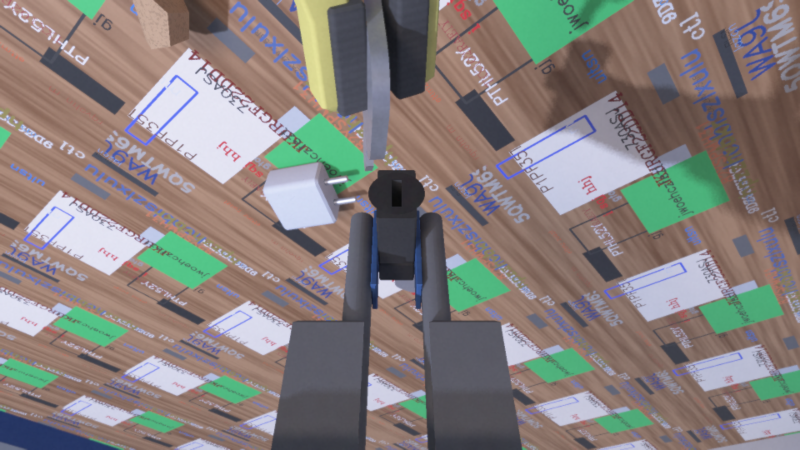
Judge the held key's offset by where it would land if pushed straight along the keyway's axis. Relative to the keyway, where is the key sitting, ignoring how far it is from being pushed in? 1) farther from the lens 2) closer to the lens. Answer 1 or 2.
1

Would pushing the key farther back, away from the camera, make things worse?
Yes

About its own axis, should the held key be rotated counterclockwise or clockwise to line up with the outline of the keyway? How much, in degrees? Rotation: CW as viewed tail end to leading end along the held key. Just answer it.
clockwise, 7°

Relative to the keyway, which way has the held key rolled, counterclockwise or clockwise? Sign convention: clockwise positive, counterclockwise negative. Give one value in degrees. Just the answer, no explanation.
-7

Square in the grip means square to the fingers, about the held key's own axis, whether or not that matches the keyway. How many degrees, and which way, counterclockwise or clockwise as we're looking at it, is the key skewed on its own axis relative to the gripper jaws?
19 degrees clockwise

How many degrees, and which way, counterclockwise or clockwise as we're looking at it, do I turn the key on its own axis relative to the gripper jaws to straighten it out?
19 degrees counterclockwise

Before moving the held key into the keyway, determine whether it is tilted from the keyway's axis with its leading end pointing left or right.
left

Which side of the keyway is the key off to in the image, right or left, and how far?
Left, 7 mm

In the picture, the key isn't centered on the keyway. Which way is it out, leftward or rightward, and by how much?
Leftward, 7 mm

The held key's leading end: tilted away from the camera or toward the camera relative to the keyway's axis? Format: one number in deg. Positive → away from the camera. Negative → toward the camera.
15

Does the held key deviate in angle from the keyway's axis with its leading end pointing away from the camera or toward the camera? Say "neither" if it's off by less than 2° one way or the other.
away

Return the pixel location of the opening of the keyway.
(396, 192)

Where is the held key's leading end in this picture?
(368, 166)

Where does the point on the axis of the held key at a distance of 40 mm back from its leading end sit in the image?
(373, 45)

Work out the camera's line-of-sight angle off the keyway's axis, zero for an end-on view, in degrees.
43°

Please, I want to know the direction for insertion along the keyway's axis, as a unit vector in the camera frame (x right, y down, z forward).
[0.00, 0.63, 0.78]

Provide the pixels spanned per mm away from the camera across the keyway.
2.8

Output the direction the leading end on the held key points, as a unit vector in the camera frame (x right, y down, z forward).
[-0.08, 0.41, 0.91]

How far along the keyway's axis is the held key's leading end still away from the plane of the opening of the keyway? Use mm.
7 mm

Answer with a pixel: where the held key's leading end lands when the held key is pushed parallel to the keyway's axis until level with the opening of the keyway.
(369, 186)

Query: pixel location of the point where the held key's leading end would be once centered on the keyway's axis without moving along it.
(396, 172)
